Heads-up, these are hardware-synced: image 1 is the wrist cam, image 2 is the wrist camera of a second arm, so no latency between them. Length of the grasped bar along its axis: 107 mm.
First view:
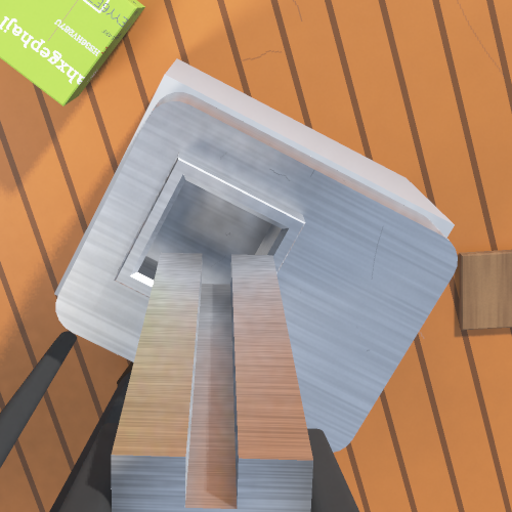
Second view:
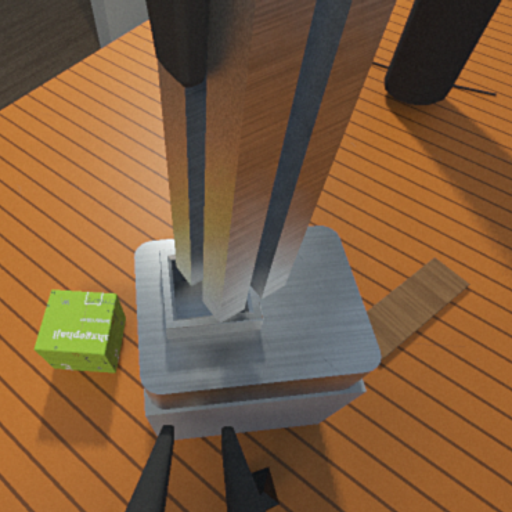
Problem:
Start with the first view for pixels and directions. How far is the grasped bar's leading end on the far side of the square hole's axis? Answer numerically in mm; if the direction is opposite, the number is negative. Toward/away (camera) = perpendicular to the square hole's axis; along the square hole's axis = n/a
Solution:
10.5

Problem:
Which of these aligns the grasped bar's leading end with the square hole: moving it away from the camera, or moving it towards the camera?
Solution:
Towards

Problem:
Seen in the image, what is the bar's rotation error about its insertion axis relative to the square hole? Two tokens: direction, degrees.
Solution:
anticlockwise 26

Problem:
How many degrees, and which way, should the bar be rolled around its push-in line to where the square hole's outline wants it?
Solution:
26° clockwise.

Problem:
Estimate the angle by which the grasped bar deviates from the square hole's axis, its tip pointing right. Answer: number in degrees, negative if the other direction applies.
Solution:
0

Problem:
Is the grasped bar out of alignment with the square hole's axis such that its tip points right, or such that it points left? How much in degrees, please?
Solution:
0 degrees
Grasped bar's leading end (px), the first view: (215, 307)
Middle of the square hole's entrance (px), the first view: (208, 252)
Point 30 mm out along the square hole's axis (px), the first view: (207, 285)
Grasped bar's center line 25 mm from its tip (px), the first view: (214, 342)
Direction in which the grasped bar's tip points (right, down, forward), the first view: [0.02, -0.22, 0.97]
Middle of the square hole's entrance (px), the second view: (208, 282)
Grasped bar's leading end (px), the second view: (229, 275)
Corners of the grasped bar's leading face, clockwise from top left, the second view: (176, 266), (238, 233), (284, 285), (219, 323)
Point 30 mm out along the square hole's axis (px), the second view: (210, 237)
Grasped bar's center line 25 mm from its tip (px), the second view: (235, 231)
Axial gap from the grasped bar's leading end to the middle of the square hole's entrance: 16.8 mm
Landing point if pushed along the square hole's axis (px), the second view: (226, 297)
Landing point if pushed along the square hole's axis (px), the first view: (216, 287)

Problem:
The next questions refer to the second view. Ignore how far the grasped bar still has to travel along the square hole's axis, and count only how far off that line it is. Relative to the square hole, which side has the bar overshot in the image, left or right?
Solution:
Right

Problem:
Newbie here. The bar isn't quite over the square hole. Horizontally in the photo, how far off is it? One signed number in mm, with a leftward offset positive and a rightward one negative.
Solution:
-8.3 mm
